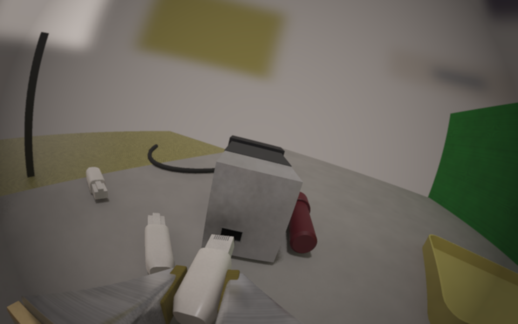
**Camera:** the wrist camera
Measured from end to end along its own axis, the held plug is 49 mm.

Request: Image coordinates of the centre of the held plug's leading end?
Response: [223, 240]
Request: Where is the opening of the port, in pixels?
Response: [231, 234]
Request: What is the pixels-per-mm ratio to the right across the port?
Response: 1.7
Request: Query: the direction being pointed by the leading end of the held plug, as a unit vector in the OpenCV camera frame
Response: [0.09, -0.25, 0.96]
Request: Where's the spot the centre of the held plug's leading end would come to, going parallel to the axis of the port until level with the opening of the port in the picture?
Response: [226, 226]
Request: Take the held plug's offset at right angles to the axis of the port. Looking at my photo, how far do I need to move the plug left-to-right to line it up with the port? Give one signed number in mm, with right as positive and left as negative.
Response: +3.8 mm
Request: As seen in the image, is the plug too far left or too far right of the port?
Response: Too far left
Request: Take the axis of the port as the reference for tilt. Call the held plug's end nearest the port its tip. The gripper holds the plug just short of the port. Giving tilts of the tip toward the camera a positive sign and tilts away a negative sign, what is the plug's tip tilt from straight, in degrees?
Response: +3°
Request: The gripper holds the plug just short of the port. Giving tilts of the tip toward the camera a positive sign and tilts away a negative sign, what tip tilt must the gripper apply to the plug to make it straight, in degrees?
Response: -3°
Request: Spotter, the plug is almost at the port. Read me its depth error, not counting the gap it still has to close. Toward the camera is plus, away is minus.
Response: +4.9 mm
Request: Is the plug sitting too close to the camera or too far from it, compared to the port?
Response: Too close
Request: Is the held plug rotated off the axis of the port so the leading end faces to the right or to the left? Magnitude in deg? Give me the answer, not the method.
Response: Right, 7°
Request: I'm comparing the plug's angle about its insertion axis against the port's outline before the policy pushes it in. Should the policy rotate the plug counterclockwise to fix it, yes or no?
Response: No.
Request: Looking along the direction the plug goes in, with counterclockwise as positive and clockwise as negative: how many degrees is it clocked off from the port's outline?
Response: 13°
